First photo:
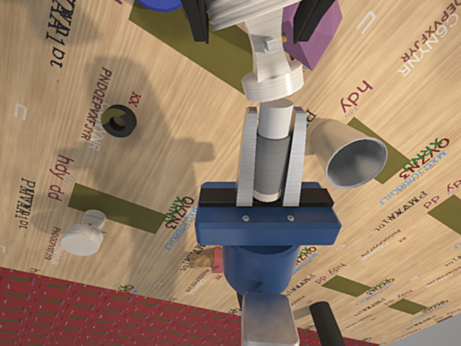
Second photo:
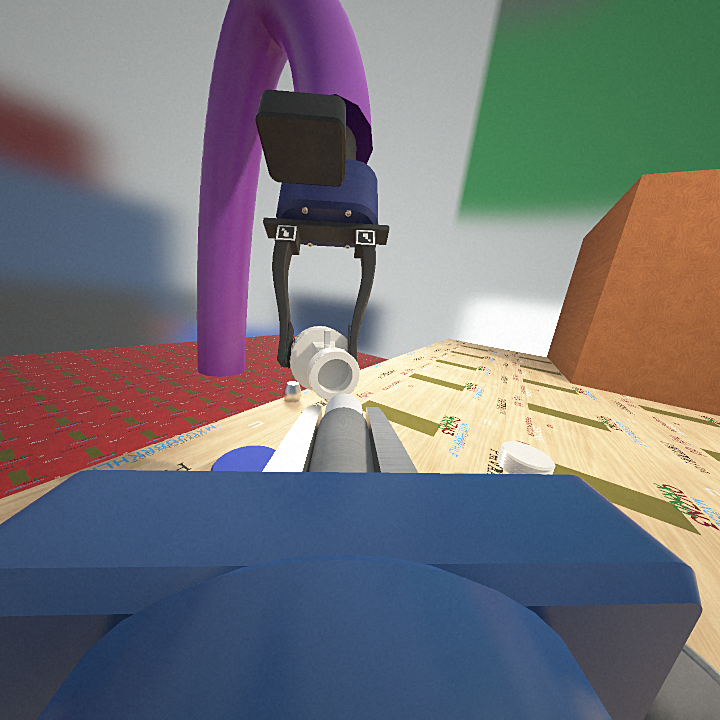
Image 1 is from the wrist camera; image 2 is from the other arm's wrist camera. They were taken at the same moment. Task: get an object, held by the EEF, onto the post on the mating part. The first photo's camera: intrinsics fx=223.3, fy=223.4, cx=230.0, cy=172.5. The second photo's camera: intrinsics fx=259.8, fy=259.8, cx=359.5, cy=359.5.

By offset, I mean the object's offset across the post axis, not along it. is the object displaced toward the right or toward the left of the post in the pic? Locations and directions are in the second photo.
toward the left
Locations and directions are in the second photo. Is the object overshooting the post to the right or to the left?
left
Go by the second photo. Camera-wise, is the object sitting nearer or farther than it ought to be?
nearer
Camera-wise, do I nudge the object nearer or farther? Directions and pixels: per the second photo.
farther
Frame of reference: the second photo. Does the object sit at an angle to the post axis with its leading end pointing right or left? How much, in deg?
Right, 17°
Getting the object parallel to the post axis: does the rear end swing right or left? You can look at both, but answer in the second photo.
Right
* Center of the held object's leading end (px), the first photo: (273, 90)
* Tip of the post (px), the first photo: (276, 102)
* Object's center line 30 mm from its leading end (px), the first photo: (261, 25)
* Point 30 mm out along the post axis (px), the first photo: (283, 47)
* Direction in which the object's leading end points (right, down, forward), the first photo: [0.29, 0.78, 0.55]
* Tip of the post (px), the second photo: (343, 410)
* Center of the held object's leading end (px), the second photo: (335, 376)
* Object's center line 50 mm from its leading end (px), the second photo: (319, 356)
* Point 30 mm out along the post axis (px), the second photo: (344, 390)
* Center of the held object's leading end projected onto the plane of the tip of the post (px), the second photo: (334, 383)
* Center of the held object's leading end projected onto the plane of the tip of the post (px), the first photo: (271, 111)
